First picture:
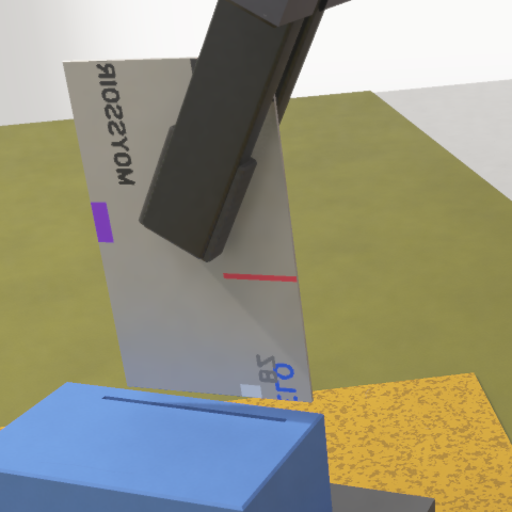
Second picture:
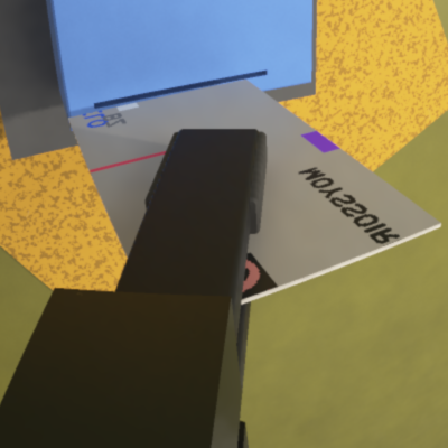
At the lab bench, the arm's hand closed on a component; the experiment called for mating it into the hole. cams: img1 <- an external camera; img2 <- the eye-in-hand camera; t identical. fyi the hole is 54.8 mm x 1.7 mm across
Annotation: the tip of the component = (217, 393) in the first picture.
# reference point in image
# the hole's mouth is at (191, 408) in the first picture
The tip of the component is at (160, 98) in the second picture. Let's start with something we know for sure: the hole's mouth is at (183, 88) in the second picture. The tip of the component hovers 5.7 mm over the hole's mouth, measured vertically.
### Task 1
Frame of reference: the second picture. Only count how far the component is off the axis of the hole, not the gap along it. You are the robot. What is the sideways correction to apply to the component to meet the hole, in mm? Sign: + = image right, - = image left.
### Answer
+8.8 mm
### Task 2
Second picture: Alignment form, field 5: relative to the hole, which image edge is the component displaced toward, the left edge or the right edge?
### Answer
Left edge
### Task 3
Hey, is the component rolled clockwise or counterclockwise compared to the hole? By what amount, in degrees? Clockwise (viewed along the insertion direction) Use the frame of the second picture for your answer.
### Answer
0°
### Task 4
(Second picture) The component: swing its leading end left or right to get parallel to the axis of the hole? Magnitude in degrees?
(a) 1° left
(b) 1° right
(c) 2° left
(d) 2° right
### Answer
d
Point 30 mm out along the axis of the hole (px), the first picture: (177, 303)
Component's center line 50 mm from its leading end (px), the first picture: (187, 208)
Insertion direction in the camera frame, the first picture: [0.05, 0.92, 0.39]
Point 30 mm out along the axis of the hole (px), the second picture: (218, 127)
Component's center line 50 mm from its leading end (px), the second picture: (229, 177)
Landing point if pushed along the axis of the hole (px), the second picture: (155, 91)
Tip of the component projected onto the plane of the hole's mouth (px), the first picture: (220, 413)
